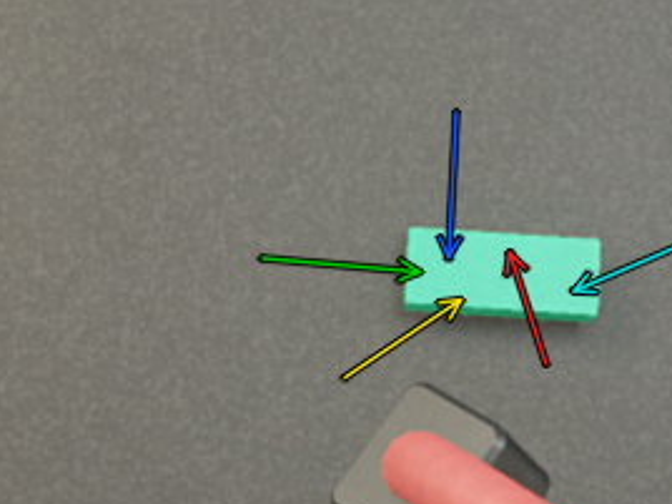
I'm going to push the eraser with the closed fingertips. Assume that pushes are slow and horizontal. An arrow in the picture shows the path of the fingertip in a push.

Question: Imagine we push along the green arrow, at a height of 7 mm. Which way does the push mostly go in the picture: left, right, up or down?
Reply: right

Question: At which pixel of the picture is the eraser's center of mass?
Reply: (501, 275)

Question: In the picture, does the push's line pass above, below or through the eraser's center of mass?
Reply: Through it

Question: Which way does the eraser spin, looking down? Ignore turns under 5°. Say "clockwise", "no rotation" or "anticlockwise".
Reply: no rotation
